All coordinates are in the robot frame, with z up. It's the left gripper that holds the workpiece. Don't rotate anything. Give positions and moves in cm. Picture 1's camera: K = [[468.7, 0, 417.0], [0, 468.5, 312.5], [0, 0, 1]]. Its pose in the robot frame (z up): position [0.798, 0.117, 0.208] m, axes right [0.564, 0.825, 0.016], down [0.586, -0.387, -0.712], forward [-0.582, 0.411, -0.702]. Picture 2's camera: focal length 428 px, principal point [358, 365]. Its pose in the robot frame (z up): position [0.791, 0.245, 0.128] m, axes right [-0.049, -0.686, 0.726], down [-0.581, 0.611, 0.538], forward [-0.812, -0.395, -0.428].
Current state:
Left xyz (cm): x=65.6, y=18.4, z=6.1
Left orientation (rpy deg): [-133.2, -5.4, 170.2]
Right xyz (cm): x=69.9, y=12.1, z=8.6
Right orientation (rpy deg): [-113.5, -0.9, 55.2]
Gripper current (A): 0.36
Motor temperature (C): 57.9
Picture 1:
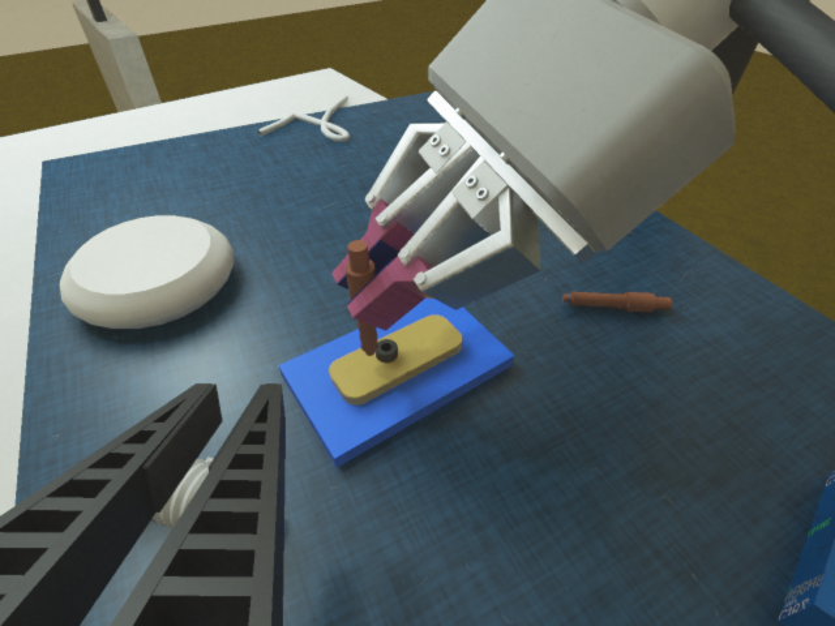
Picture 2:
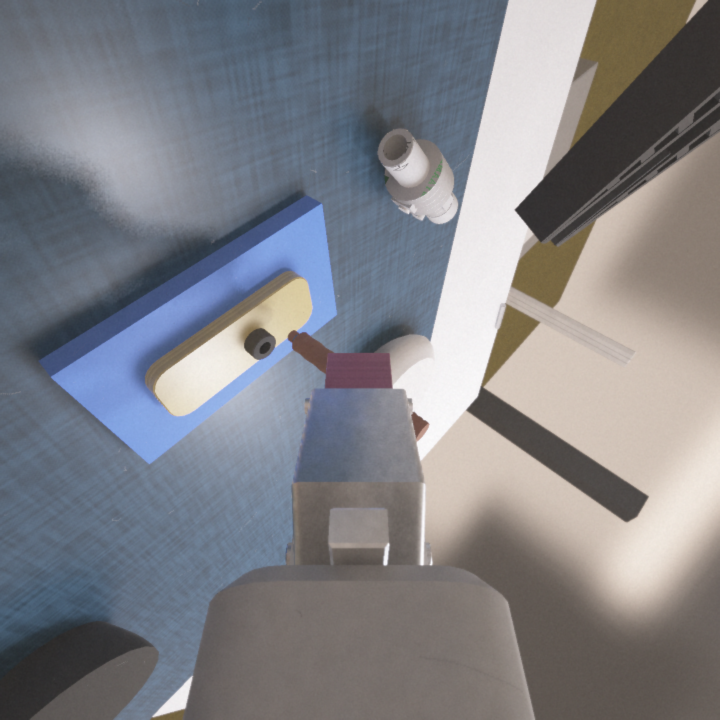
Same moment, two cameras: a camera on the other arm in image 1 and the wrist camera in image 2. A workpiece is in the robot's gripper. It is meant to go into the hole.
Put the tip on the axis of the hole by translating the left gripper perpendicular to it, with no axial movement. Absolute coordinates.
x=65.4, y=19.5, z=6.1
